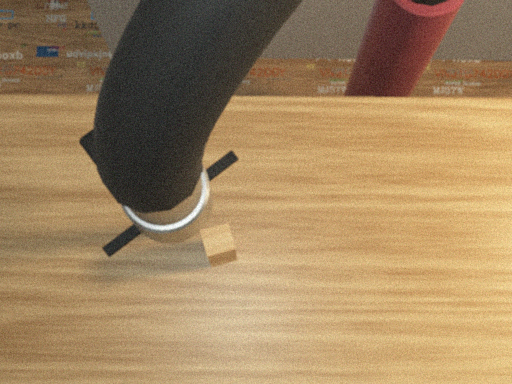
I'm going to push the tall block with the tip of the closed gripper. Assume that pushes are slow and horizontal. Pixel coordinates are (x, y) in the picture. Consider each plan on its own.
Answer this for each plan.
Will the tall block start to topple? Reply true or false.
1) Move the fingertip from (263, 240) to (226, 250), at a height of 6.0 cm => true
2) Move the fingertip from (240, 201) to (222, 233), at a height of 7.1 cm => true
